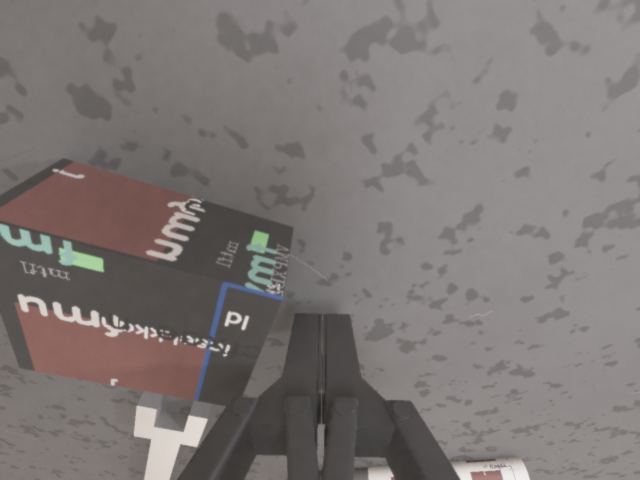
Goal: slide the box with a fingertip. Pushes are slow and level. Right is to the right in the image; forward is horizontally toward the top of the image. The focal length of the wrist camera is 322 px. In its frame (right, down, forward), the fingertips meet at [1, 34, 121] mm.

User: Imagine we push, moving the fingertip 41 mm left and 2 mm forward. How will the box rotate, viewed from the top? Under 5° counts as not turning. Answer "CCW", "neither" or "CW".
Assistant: CW

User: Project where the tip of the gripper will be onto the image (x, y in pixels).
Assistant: [212, 327]

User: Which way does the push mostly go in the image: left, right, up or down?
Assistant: left

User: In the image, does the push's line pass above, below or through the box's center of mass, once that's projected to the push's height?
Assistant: Below it

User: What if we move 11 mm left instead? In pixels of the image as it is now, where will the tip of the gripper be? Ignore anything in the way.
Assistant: [293, 331]
